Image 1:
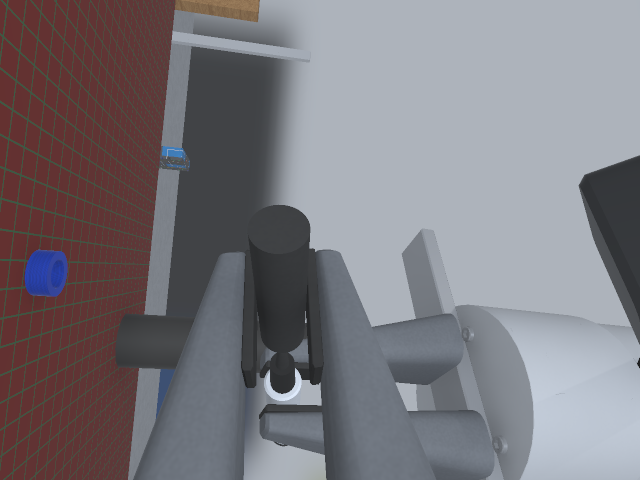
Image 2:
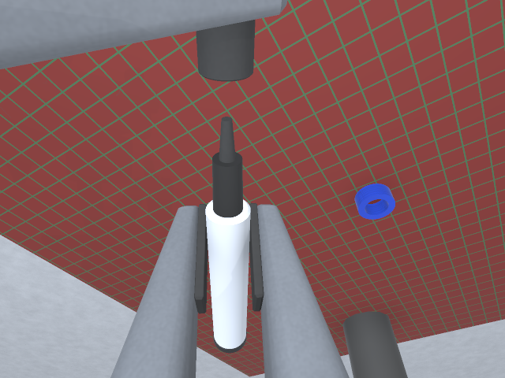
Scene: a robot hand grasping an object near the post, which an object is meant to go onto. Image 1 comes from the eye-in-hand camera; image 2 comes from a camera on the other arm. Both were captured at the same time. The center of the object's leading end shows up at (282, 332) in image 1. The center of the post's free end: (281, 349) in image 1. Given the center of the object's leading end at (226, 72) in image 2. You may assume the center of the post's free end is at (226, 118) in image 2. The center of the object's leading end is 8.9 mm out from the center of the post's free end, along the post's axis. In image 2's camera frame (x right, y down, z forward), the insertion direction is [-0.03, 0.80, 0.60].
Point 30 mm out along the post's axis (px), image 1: (280, 282)
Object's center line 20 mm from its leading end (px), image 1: (281, 285)
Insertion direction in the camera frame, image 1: [-0.06, 0.60, 0.80]
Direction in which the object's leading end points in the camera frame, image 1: [-0.05, 0.60, 0.80]
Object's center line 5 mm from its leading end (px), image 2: (225, 42)
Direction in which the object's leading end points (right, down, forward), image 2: [-0.04, 0.80, 0.60]
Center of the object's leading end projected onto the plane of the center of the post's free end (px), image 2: (226, 119)
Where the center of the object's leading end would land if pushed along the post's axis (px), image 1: (283, 349)
